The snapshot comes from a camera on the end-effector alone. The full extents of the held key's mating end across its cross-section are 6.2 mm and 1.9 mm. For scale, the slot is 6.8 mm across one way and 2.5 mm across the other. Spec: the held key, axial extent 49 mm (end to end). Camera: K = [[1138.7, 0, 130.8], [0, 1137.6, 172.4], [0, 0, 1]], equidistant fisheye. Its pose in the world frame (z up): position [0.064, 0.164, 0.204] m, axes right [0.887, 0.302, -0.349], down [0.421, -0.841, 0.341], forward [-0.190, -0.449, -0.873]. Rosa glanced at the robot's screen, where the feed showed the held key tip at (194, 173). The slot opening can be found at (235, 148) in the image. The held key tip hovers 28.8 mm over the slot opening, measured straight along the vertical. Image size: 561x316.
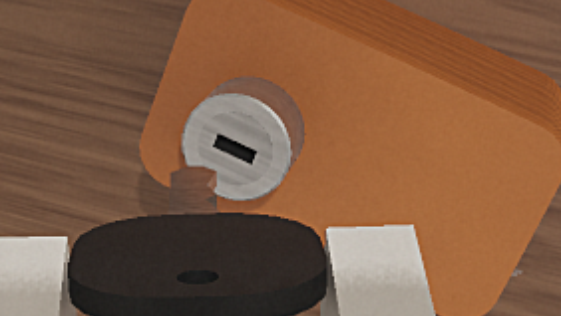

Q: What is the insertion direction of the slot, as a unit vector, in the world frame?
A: [0.00, 0.00, -1.00]
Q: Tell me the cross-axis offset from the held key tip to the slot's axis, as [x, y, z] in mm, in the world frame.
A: [0.0, -7.2, 0.0]
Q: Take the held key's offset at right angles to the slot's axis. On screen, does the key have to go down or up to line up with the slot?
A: Down
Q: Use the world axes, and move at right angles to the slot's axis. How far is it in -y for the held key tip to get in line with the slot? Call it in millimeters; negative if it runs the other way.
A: +7.2
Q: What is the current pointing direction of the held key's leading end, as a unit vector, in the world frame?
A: [-0.25, -0.20, -0.95]
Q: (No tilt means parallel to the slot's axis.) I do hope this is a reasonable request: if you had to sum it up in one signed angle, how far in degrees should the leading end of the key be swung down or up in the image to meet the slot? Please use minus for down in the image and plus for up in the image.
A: +6.4°
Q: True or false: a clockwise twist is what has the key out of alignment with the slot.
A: False
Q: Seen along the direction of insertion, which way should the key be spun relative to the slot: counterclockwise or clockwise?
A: It should be spun clockwise.
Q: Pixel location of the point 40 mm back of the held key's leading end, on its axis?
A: (197, 278)
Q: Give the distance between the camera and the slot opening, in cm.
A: 17.8 cm
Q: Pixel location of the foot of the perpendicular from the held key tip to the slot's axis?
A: (177, 218)
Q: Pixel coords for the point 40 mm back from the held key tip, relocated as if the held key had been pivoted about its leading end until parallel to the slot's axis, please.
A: (74, 308)
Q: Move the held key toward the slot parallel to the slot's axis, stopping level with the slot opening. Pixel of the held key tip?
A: (250, 109)
